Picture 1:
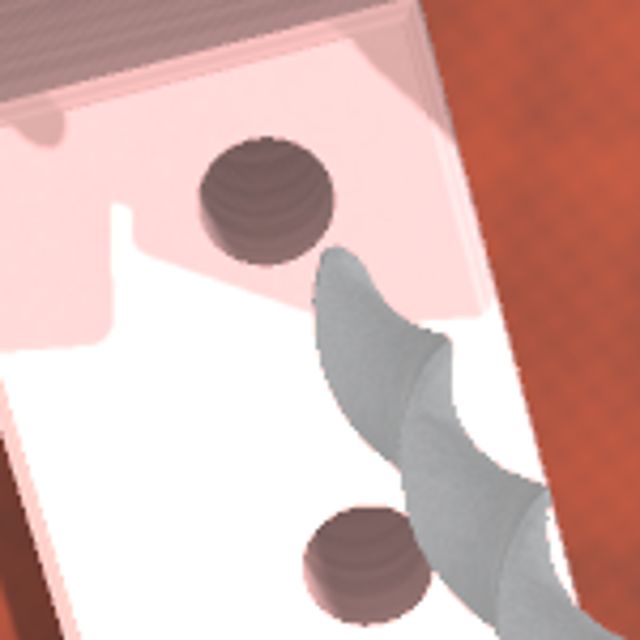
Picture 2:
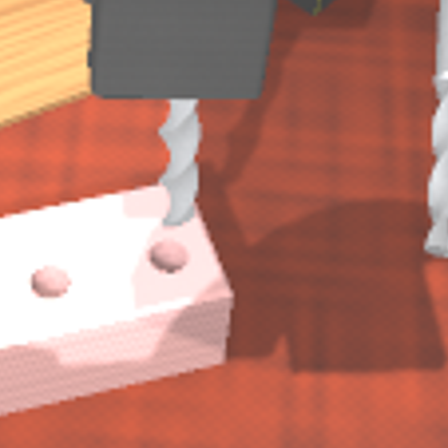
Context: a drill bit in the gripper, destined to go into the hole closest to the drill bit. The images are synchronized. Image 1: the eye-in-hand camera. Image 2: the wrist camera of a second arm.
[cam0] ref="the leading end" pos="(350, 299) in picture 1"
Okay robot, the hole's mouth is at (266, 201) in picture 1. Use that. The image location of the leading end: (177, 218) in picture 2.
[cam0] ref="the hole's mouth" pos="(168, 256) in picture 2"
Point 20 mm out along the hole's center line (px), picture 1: (283, 342)
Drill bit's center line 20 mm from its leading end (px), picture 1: (458, 476)
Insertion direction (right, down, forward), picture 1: [-0.15, -0.34, 0.93]
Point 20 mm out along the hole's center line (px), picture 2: (175, 186)
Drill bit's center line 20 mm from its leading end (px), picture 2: (178, 163)
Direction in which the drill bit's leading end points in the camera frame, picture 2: [0.05, 0.49, 0.87]
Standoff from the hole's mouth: 15.7 mm
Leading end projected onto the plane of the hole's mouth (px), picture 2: (172, 272)
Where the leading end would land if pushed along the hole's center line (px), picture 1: (332, 191)

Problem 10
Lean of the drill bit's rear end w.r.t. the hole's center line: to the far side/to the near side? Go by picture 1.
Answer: Far side

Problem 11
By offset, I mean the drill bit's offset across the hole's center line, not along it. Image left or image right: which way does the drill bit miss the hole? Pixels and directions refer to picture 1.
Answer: Image right

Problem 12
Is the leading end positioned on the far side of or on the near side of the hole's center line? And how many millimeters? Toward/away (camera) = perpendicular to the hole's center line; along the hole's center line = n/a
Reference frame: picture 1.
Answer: 0.0 mm
